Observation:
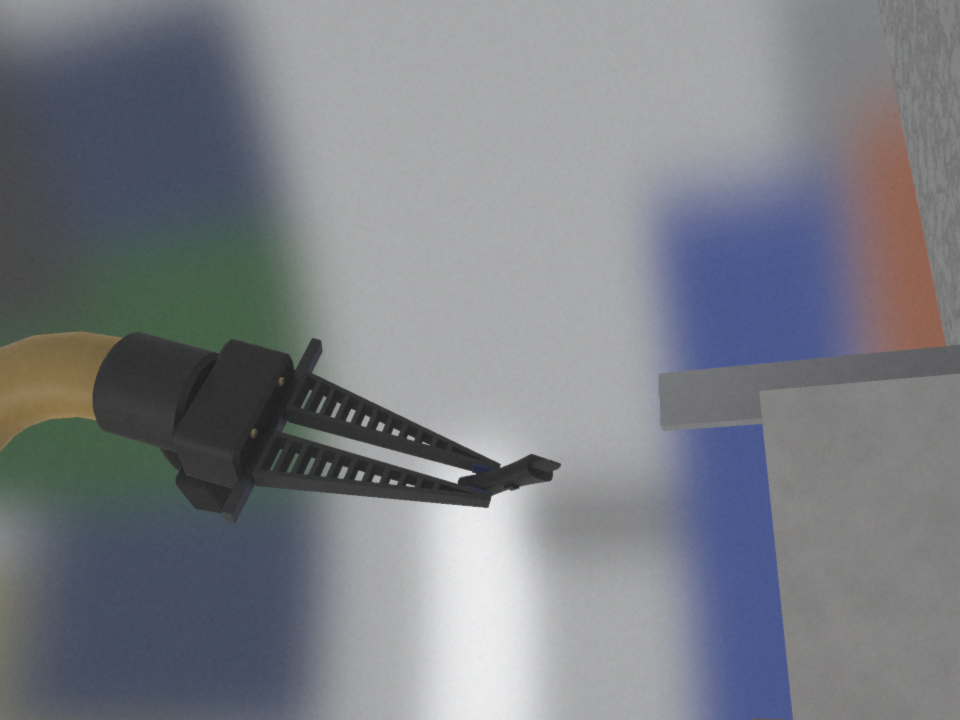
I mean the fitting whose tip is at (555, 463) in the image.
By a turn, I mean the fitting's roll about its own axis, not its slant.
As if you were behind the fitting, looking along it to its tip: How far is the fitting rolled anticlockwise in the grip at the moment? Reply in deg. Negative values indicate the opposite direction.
-19
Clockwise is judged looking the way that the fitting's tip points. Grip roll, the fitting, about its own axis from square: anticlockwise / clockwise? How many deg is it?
clockwise, 19 deg
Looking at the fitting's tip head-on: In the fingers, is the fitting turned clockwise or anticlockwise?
anticlockwise
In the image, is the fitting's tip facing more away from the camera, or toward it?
toward
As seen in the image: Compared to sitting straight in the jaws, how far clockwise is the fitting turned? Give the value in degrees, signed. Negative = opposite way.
-19
